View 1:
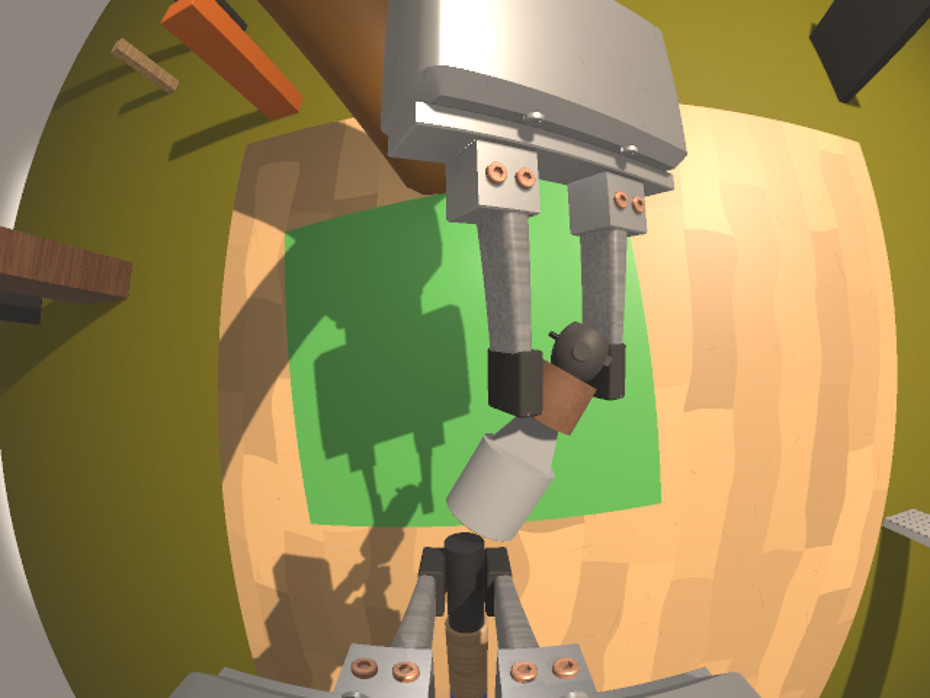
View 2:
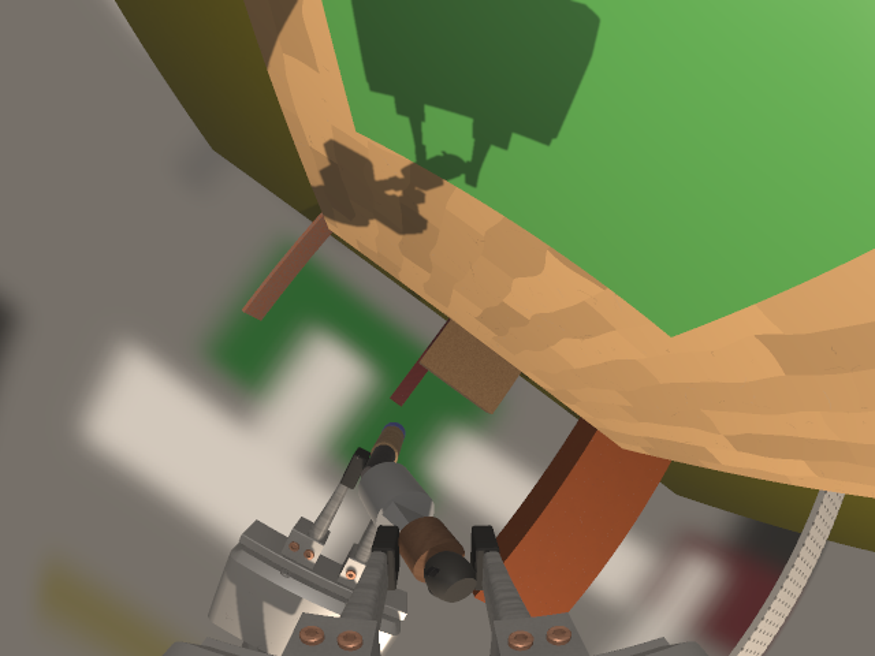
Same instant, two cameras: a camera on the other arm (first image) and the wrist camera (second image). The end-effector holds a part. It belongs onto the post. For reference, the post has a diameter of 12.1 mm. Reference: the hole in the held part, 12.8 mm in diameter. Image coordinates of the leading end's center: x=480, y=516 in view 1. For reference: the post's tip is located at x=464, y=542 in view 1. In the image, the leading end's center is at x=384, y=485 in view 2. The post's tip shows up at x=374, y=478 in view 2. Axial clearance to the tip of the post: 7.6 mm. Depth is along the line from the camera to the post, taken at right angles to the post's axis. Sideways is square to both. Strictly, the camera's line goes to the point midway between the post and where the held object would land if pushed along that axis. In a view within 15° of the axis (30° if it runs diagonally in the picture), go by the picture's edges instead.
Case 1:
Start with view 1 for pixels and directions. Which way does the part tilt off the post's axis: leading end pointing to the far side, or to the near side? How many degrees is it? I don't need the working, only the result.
0.8° to the near side
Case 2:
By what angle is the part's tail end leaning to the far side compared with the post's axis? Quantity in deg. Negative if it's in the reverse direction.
0.8
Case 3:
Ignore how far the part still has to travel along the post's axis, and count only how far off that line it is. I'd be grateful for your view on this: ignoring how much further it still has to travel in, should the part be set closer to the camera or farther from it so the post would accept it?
closer
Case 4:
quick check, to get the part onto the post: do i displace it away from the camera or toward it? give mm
toward the camera, 2.4 mm
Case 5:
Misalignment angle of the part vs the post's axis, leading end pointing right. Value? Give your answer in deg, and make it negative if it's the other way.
-30.3
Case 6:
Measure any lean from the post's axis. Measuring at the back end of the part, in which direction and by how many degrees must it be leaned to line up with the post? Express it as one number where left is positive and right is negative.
+30.3°
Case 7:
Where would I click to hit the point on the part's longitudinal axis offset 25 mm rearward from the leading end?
x=524, y=447
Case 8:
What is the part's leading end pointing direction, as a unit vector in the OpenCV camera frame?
[-0.49, 0.87, 0.07]
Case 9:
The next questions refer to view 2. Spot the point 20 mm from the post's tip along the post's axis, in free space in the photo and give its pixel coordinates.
x=366, y=495
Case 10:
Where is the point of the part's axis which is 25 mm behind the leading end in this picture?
x=408, y=520
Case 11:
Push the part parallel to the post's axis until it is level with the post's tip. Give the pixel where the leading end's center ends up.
x=386, y=479
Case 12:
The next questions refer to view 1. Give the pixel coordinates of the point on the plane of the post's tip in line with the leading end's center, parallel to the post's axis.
x=480, y=537
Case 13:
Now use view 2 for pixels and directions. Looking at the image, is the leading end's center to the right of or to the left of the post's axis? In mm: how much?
5.3 mm right
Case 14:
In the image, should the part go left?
Yes
